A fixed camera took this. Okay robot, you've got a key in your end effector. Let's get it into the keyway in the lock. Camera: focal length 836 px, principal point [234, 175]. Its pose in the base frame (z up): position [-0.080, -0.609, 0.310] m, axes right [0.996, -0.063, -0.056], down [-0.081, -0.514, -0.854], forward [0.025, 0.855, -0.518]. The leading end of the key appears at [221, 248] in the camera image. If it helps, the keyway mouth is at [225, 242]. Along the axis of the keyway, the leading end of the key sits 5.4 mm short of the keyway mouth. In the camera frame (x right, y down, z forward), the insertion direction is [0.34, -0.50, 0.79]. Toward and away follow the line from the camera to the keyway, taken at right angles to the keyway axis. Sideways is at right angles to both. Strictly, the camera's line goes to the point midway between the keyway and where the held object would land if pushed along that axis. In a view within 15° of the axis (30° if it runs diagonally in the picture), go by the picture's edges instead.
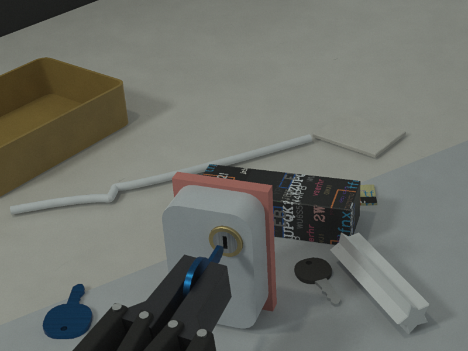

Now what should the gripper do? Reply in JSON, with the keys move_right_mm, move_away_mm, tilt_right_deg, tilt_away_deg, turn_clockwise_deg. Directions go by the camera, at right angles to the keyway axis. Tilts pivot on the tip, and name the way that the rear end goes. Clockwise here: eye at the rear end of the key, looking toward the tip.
{"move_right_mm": 0.0, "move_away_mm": 0.0, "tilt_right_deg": 0, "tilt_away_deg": 0, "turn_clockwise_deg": 0}
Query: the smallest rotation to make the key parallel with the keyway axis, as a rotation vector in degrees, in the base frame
[0, 0, 0]
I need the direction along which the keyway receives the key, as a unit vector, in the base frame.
[0.40, 0.92, 0.00]
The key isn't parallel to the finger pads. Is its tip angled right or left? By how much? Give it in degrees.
6° left
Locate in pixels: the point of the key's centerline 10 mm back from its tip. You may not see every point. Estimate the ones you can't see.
[214, 259]
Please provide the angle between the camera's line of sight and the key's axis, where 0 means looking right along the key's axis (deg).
42
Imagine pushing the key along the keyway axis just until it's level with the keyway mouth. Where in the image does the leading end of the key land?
[225, 242]
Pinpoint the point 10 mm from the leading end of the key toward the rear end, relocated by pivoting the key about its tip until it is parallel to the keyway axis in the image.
[214, 259]
